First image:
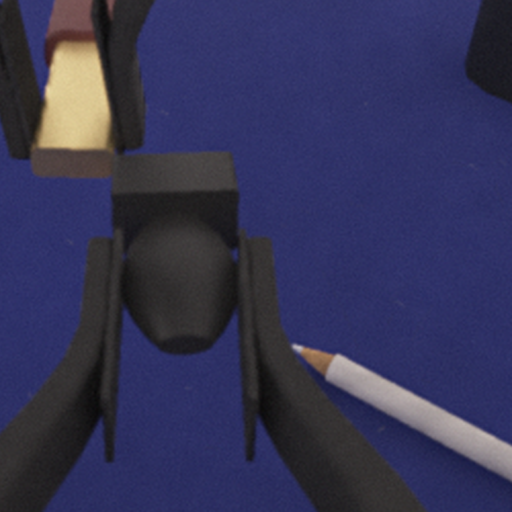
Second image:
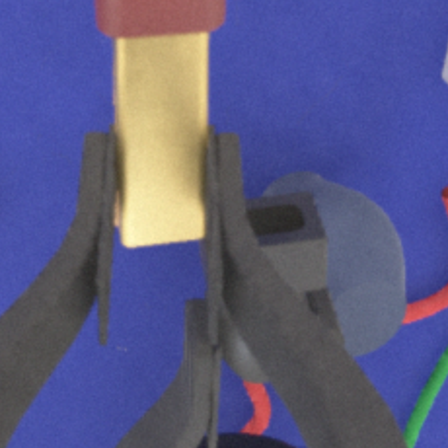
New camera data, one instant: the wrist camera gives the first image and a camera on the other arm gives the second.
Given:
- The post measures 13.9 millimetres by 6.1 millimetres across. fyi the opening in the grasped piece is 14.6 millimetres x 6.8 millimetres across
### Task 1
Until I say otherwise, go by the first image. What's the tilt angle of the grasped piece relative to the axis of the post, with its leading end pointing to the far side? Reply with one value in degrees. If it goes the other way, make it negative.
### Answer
-1

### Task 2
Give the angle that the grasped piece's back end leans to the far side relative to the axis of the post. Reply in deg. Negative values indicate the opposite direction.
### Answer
1
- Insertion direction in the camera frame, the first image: [-0.02, -0.47, 0.88]
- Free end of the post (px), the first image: (72, 162)
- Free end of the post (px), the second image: (162, 229)
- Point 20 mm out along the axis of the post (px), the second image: (162, 319)

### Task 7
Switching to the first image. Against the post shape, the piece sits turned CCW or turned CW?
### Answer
CCW

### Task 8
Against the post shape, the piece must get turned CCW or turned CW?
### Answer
CW
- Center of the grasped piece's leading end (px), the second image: (261, 221)
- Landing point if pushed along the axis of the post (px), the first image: (172, 174)
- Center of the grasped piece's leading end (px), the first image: (172, 182)
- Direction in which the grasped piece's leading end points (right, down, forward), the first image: [-0.07, -0.49, 0.87]
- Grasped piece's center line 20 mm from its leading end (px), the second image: (262, 305)

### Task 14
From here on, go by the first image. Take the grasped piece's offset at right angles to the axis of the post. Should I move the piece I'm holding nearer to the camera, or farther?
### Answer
I should move it nearer.

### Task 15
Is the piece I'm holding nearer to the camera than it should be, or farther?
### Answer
It's farther than it should be.
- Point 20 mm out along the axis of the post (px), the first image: (60, 235)

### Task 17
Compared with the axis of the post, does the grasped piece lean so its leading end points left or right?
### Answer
Left

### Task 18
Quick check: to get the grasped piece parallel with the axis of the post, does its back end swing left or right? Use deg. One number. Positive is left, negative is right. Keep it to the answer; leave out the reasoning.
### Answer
3
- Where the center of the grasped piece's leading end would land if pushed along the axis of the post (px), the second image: (261, 210)
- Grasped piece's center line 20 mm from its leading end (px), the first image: (178, 259)

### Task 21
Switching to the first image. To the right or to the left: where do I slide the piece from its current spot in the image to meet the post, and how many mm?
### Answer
To the left, 17.2 mm

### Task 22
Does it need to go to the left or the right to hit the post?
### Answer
left

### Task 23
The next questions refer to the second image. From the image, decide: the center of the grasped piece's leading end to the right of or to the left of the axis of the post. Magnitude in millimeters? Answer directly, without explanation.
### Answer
16.5 mm right

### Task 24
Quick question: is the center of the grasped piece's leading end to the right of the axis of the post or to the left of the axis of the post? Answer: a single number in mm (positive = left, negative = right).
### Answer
-16.5
